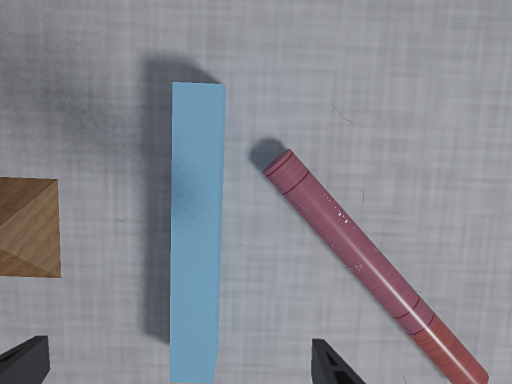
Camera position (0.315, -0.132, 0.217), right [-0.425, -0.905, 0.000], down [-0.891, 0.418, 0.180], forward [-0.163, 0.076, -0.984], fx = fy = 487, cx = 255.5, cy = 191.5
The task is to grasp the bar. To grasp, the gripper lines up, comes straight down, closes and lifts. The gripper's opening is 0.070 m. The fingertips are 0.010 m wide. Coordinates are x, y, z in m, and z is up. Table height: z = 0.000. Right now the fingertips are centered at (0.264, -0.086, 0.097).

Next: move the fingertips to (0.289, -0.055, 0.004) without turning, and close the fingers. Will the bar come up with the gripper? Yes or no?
No

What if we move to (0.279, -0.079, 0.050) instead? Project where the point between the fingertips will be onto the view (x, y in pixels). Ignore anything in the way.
(163, 260)

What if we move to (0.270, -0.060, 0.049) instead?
(130, 300)

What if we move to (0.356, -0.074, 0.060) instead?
(33, 65)

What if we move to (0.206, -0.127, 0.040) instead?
(362, 363)

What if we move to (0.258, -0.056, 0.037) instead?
(144, 319)
